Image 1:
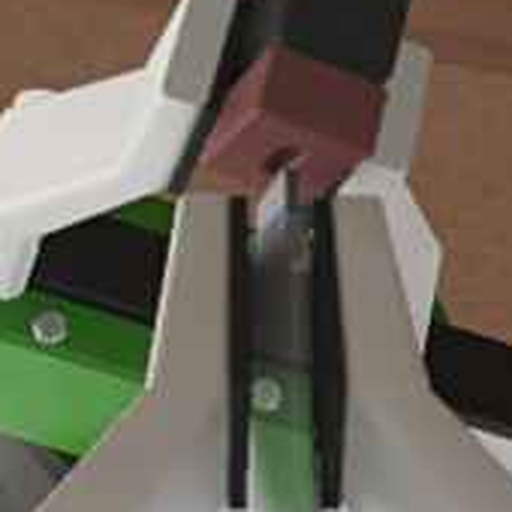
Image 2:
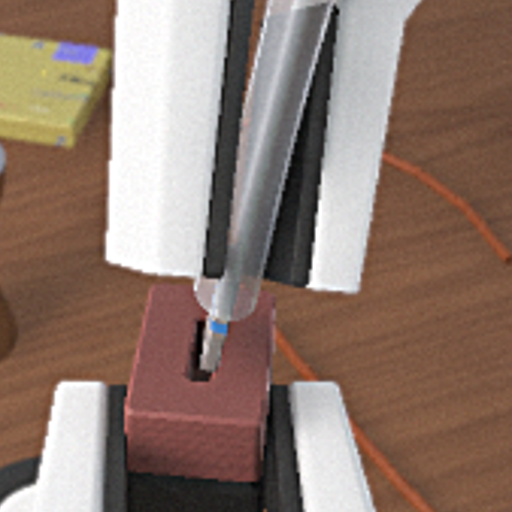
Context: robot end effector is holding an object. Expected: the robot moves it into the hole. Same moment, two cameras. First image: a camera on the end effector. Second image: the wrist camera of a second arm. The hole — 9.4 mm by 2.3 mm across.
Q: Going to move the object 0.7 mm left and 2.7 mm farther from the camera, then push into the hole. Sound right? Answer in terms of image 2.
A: No. Swing the object's rear end 12.1 degrees left and 12.6 degrees closer to the camera, pivoting on its tip. Then make that move, and guide it straight in.

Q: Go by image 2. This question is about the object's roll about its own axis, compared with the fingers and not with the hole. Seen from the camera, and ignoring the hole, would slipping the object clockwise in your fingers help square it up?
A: No

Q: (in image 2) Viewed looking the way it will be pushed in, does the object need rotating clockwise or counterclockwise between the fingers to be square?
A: counterclockwise
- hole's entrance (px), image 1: (282, 161)
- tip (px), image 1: (277, 187)
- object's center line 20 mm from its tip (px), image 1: (280, 369)
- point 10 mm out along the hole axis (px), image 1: (258, 251)
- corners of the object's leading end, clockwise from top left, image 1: (284, 167), (298, 169), (271, 207), (257, 205)
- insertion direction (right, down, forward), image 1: [0.26, -0.84, 0.48]
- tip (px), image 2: (210, 350)
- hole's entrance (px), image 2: (203, 347)
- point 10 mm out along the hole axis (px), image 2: (204, 265)
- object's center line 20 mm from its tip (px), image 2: (259, 160)
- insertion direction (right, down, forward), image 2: [0.01, 0.86, 0.51]
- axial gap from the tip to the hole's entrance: 1.9 mm
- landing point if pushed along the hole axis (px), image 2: (210, 366)
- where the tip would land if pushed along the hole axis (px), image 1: (282, 171)
